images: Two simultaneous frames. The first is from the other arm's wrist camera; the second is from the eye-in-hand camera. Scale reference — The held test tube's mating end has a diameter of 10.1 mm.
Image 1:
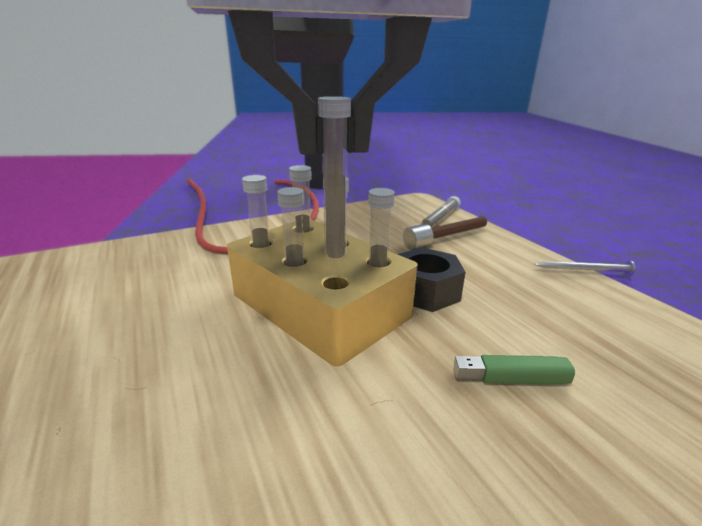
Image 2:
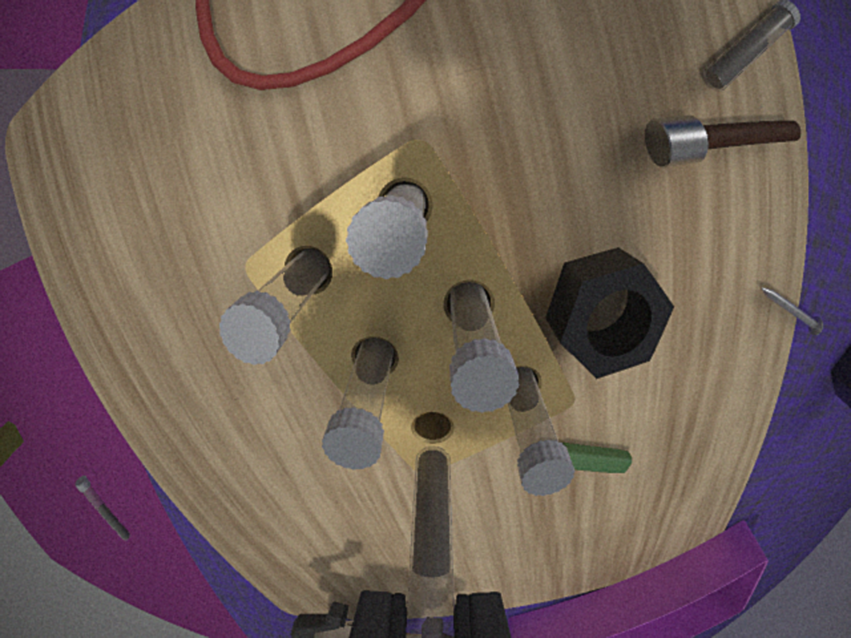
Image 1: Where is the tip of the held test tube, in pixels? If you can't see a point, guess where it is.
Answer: [335, 256]

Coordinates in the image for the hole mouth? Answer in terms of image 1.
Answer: [335, 281]

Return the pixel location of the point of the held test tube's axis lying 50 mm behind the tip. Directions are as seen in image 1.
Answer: [334, 147]

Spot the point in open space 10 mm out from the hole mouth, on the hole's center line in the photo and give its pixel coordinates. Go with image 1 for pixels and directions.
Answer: [335, 263]

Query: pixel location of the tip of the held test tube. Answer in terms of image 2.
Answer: [432, 457]

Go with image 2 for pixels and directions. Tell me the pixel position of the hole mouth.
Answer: [432, 428]

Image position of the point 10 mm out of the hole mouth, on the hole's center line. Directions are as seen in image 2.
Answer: [432, 449]

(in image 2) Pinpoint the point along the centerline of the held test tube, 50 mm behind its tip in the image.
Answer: [430, 615]

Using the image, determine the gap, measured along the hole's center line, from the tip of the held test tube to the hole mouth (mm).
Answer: 13.7 mm

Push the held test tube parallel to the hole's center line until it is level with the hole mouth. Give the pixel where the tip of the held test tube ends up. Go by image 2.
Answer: [433, 427]

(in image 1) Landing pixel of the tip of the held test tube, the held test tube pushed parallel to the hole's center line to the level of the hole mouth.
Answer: [335, 281]

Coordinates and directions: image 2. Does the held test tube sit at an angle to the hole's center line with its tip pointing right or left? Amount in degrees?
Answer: 0 deg
